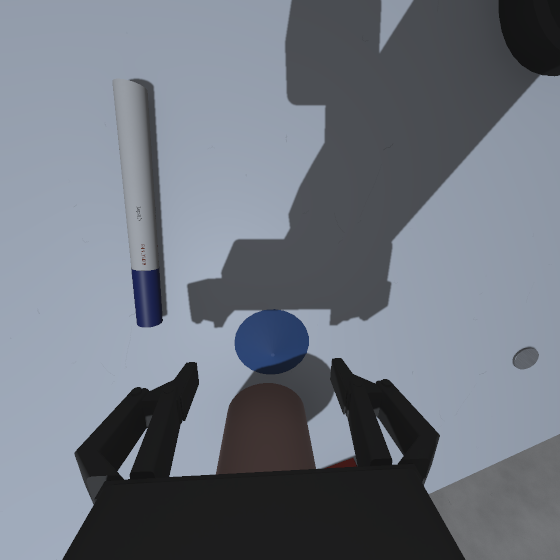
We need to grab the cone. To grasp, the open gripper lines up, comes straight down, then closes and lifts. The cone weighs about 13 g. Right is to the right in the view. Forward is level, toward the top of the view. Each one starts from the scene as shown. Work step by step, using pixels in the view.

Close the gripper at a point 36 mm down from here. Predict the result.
Open fingertips: [211, 340] and [318, 337]
Their height above the table: 8 mm
Way in: clear.
The fingers overlap it by 7 mm from their tips.
They meet a corner or a slope.
That's too steep for friction to hold.
Answer: It slips out of the fingers as they lift.

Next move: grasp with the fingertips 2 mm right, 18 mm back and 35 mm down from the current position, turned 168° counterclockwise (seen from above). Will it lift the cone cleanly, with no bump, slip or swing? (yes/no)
Open fingertips: [216, 352] and [318, 367]
Their height above the table: 9 mm
Way in: clear.
The fingers overlap it by 6 mm from their tips.
They meet a corner or a slope.
That's too steep for friction to hold.
Answer: no
